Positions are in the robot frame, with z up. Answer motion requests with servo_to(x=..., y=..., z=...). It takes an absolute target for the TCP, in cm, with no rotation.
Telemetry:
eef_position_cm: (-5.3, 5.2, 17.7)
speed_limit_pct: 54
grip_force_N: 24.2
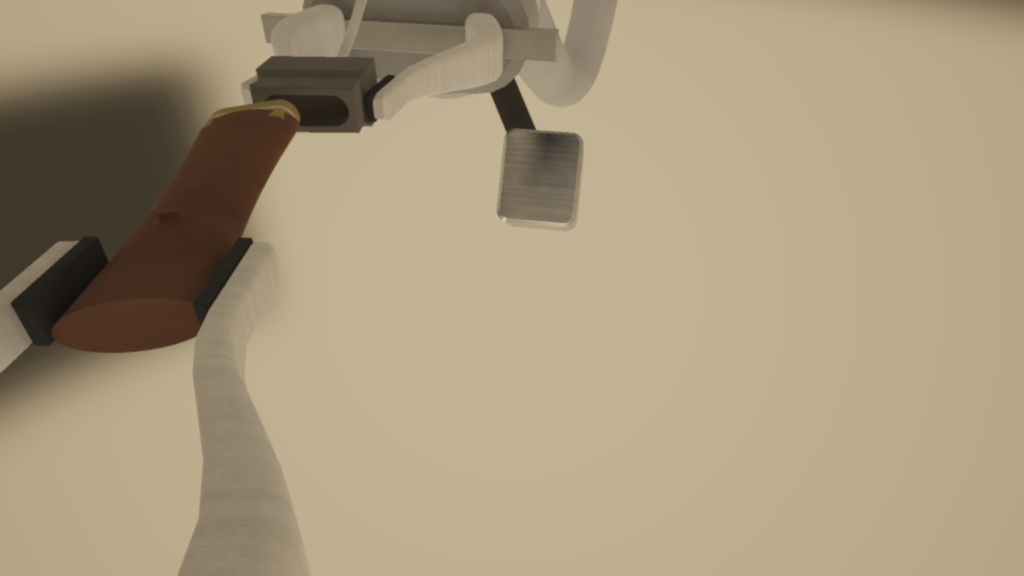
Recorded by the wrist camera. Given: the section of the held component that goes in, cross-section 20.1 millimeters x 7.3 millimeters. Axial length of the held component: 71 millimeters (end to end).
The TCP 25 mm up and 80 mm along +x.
servo_to(x=2.7, y=5.2, z=20.2)
